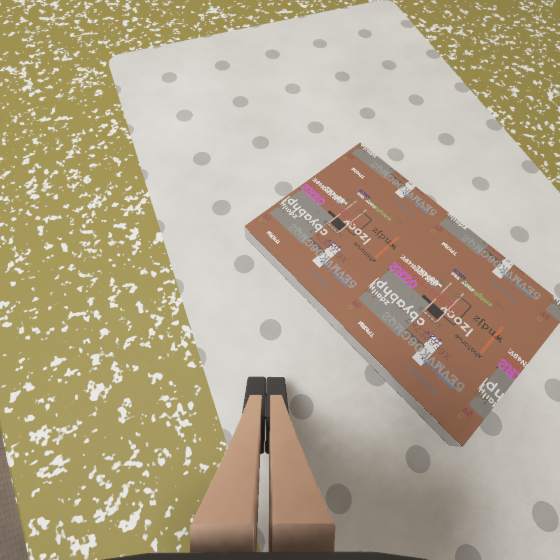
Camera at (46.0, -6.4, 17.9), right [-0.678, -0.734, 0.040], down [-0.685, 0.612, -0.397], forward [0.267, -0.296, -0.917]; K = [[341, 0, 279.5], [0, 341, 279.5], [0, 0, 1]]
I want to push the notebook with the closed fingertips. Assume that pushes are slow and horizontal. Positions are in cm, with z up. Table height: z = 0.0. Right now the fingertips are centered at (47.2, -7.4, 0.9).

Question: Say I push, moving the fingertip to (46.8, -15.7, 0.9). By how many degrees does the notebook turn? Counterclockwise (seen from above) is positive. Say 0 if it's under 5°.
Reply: 0
